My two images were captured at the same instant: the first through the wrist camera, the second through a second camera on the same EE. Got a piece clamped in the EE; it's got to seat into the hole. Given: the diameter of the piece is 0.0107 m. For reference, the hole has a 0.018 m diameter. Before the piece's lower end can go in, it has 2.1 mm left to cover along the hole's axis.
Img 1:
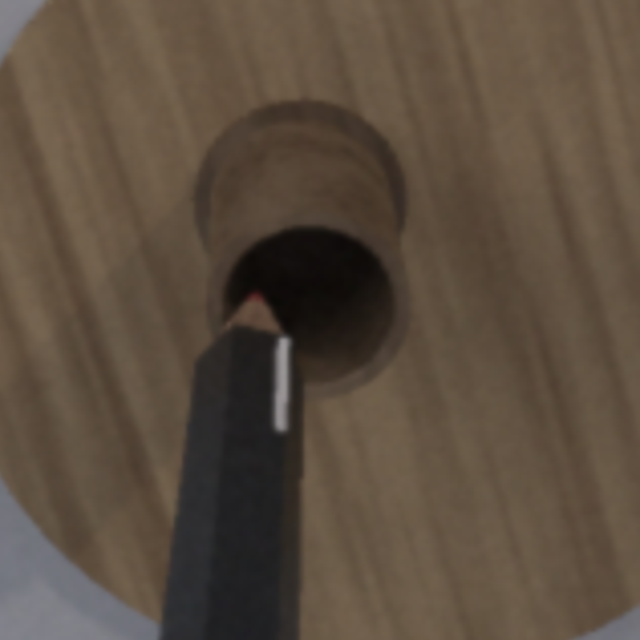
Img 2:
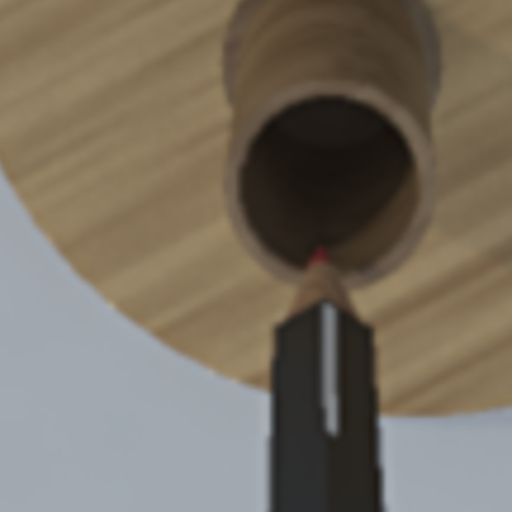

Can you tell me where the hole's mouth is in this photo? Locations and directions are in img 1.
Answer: [308, 308]

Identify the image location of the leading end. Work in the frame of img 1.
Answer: [255, 297]

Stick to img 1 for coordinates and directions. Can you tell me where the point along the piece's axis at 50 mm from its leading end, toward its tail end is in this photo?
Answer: [238, 525]

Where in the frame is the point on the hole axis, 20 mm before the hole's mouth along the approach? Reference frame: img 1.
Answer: [315, 386]

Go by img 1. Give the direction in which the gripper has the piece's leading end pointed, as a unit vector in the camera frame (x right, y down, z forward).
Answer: [0.07, -0.36, 0.93]

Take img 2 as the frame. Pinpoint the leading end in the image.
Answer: [321, 254]

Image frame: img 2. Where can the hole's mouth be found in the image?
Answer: [330, 186]

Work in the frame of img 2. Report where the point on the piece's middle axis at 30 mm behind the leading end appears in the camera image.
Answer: [323, 424]

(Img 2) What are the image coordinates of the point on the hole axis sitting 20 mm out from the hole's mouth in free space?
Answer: [329, 278]

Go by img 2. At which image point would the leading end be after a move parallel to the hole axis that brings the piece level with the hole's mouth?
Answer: [321, 245]

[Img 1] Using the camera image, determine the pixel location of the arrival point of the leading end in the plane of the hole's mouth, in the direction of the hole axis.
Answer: [255, 290]

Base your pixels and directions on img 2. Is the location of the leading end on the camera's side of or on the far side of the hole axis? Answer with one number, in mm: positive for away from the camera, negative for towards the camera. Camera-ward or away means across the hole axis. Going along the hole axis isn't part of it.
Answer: 5.9

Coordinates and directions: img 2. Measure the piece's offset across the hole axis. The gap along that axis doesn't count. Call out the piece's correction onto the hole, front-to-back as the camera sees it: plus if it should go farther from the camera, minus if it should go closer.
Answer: -5.9 mm

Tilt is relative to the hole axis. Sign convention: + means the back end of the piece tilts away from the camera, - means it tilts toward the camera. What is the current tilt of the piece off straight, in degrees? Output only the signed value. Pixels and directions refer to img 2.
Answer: +2

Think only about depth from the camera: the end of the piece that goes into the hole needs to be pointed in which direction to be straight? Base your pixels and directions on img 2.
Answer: Away from the camera

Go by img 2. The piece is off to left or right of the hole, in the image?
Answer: Left

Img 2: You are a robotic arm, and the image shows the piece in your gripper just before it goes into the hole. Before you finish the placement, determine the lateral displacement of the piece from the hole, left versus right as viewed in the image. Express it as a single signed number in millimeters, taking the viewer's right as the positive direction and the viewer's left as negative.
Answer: -0.8 mm
